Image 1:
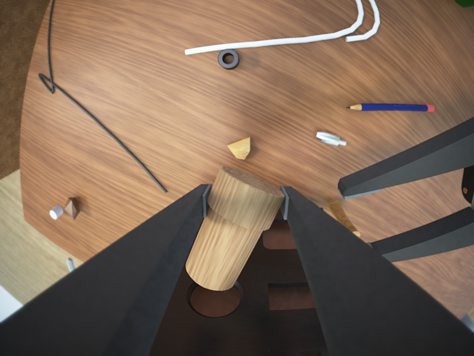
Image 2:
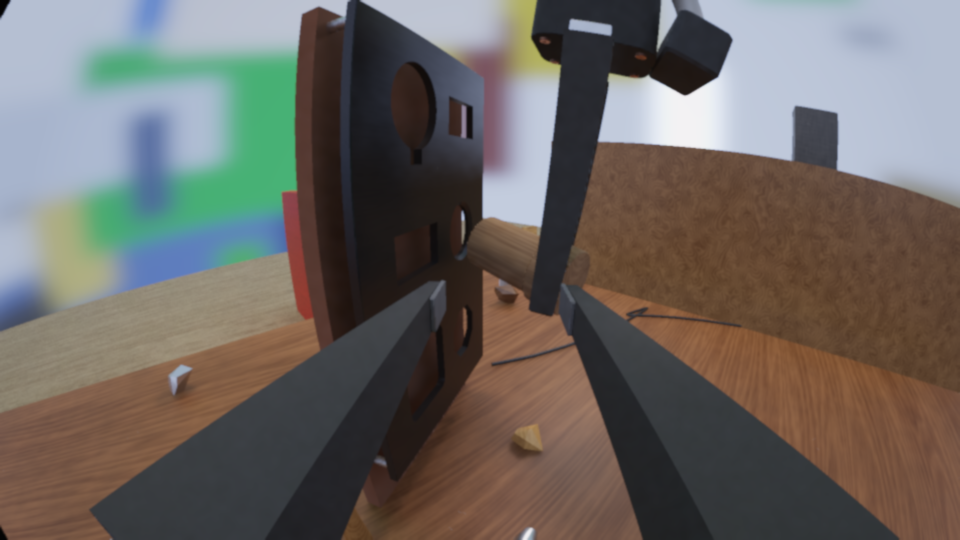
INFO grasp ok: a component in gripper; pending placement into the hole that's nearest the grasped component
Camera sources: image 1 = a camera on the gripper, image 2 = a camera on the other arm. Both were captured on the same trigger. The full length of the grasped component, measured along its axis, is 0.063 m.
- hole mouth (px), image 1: (214, 294)
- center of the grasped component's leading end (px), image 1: (209, 274)
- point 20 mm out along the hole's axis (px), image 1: (212, 273)
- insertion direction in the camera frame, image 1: [-0.01, 0.92, 0.39]
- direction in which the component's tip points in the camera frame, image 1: [-0.40, 0.90, 0.17]
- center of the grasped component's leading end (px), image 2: (483, 240)
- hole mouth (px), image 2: (462, 230)
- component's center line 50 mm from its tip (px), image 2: (552, 274)
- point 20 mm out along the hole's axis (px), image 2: (494, 232)
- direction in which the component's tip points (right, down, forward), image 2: [-0.74, -0.40, 0.54]
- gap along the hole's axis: 12.2 mm
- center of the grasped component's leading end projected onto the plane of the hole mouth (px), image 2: (464, 238)
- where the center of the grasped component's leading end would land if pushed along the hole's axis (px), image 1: (210, 287)

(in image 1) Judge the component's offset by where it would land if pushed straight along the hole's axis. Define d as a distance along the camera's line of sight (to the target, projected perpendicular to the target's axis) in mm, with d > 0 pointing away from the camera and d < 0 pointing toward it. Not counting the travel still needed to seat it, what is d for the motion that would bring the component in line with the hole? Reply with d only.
-6.2

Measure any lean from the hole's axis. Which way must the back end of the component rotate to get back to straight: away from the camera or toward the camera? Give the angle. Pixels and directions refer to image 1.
Toward the camera, 8.3°

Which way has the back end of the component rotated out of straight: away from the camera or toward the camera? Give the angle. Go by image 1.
Away from the camera, 8.3°

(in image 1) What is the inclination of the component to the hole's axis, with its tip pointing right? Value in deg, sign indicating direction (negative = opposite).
-24.8

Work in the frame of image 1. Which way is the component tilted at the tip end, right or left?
Left

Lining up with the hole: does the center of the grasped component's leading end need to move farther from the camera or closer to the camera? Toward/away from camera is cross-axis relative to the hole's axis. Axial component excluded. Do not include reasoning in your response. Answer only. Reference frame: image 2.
closer

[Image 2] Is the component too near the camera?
No
